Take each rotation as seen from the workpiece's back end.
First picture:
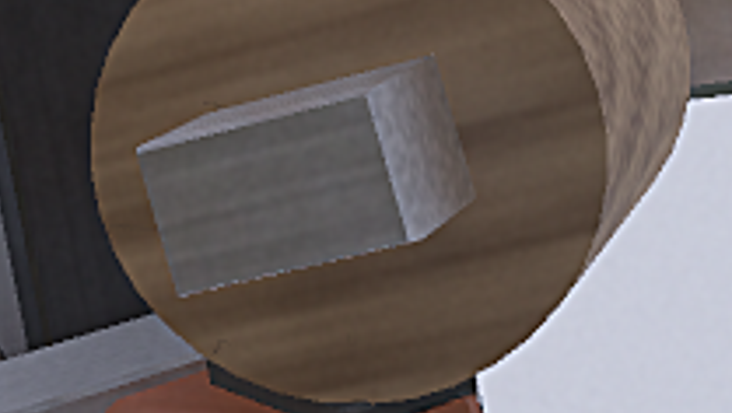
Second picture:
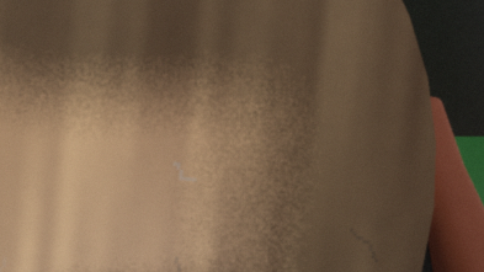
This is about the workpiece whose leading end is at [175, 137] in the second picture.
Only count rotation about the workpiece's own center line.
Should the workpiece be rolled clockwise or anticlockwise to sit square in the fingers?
anticlockwise
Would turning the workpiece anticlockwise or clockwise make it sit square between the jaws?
anticlockwise
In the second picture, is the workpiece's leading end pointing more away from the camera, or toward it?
away
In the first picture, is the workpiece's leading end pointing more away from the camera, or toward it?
toward
